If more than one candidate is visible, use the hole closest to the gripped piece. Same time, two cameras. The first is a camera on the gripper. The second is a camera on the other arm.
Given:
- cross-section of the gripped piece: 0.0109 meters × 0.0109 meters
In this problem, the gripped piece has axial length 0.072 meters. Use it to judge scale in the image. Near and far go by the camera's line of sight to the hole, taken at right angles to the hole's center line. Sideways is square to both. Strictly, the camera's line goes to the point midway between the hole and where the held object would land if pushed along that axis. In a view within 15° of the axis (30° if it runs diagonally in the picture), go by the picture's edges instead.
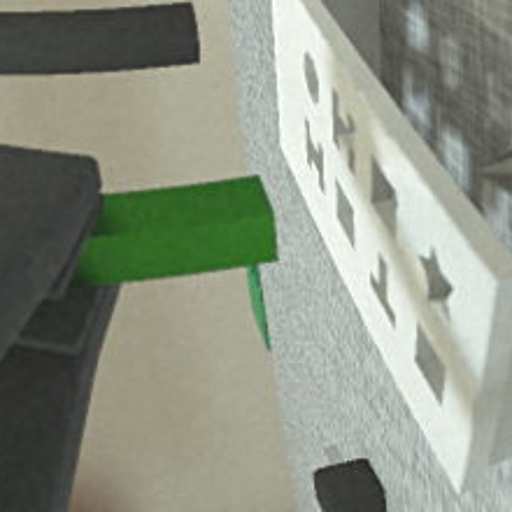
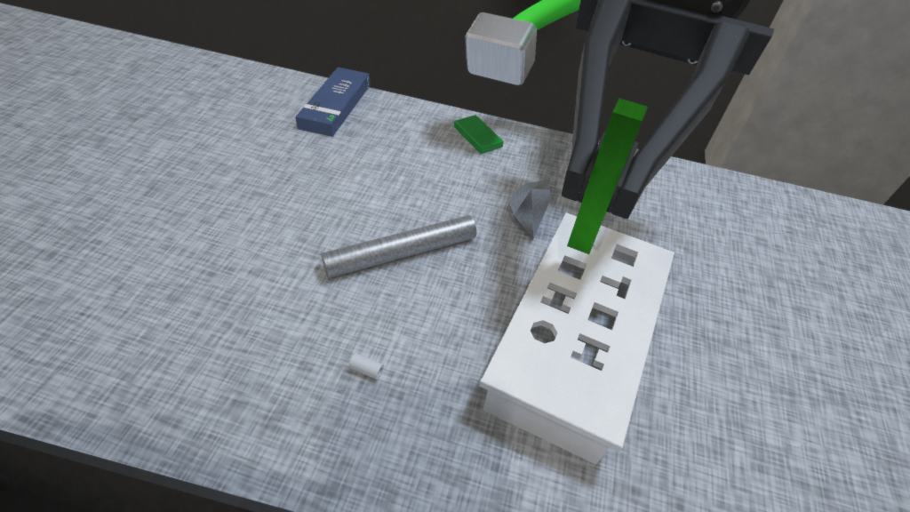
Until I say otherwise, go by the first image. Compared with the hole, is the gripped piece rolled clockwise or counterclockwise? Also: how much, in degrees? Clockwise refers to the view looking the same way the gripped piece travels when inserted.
Counterclockwise, 1°
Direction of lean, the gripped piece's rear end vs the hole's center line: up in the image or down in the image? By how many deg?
0°
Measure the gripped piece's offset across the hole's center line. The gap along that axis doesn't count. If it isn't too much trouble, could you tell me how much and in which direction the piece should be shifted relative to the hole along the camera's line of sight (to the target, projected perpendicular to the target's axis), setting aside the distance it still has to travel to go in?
1.0 mm toward the camera
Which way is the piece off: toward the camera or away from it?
Away from the camera, 1.0 mm.
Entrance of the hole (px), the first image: (383, 199)
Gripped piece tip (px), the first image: (268, 217)
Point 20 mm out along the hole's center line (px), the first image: (265, 224)
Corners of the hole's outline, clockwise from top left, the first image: (371, 153), (397, 194), (396, 245), (371, 204)
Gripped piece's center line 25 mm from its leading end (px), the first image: (114, 238)
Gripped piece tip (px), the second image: (581, 242)
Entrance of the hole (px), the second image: (572, 267)
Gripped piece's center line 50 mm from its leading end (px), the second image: (612, 157)
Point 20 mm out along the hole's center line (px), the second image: (582, 239)
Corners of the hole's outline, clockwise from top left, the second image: (564, 255), (587, 263), (580, 279), (557, 270)
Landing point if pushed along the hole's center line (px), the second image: (571, 269)
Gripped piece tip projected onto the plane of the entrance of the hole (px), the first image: (380, 194)
